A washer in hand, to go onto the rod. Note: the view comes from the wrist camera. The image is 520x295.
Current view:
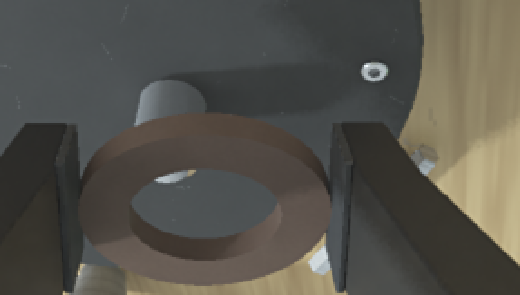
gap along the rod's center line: 8.9 mm
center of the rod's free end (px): (163, 165)

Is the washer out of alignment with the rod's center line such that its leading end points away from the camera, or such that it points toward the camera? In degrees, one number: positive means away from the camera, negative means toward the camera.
-1

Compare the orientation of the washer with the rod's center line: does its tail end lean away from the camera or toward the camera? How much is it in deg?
away, 1 deg
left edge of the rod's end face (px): (136, 161)
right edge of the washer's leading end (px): (326, 202)
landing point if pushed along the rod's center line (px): (209, 152)
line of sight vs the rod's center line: 49 deg
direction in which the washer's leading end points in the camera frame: [0.00, -0.78, 0.62]

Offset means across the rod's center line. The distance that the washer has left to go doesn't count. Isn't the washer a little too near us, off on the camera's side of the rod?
Yes

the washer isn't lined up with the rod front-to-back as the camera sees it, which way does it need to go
back, away from the camera
